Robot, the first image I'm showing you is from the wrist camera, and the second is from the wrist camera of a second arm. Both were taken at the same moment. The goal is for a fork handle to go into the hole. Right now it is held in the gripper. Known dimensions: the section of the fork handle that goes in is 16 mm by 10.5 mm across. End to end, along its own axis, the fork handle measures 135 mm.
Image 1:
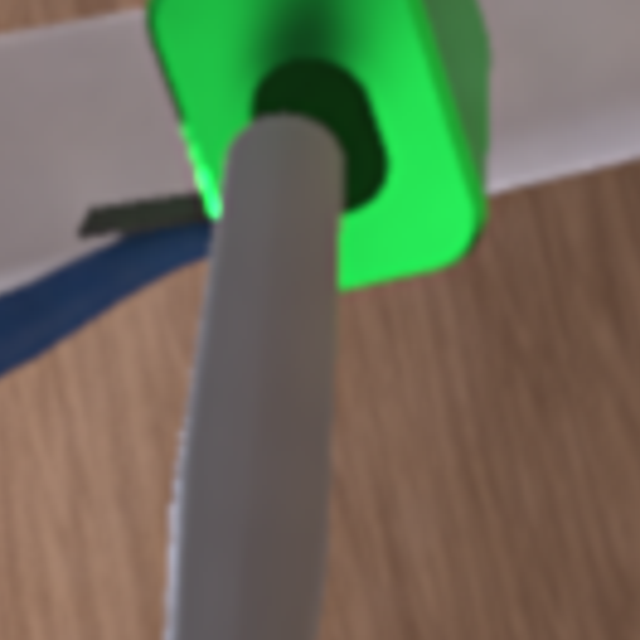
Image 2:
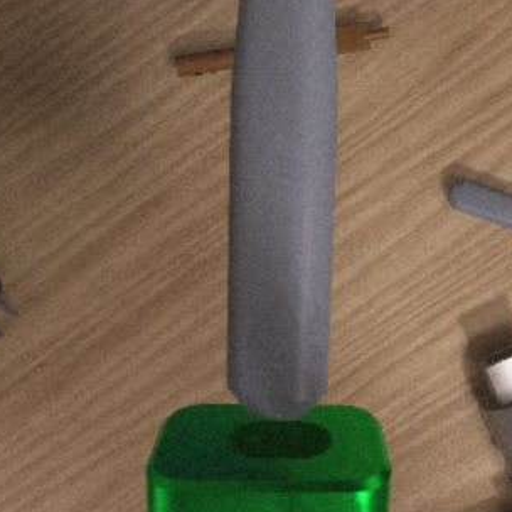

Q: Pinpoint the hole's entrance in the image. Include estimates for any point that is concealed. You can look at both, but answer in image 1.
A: [320, 138]
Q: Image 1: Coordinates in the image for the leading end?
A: [284, 173]
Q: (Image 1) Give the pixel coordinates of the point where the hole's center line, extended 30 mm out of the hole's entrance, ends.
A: [284, 322]
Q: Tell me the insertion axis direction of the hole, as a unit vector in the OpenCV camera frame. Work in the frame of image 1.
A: [0.03, -0.35, 0.94]
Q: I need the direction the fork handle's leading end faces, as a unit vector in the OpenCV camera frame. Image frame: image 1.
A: [-0.04, -0.34, 0.94]
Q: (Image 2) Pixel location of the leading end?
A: [276, 410]
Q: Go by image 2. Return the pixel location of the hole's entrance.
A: [279, 438]
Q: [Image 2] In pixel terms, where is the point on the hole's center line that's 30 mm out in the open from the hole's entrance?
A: [283, 260]
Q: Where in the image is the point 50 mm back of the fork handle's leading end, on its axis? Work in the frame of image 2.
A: [284, 83]
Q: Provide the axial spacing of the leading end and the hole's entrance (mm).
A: 6.4 mm
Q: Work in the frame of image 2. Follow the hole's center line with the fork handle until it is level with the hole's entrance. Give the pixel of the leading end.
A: [275, 447]
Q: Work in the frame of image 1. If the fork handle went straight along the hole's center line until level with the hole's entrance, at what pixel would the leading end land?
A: [292, 138]
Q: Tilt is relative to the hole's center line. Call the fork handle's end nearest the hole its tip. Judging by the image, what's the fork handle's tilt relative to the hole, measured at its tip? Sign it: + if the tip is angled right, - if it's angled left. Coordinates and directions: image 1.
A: -4°
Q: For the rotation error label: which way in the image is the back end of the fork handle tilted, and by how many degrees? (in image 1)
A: Right, 4°
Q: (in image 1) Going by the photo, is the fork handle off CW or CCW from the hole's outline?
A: It's off 19° CW.
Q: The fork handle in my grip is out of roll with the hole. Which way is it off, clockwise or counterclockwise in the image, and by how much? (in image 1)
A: Clockwise, by 19°.
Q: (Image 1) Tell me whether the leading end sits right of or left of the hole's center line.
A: left
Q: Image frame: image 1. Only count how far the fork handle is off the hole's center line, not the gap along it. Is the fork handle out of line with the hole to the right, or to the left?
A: left
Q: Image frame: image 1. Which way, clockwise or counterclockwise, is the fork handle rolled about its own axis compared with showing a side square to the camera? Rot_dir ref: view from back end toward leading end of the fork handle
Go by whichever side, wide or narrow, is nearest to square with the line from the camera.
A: counterclockwise
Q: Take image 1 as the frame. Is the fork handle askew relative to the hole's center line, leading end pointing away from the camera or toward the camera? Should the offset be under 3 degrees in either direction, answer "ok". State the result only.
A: ok
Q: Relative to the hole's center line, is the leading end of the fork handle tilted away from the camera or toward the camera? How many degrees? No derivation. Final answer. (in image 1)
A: away, 1 degree
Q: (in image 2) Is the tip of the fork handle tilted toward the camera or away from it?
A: toward
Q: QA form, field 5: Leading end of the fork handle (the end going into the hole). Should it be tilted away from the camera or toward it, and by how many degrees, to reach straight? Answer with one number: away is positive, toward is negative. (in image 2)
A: 4°
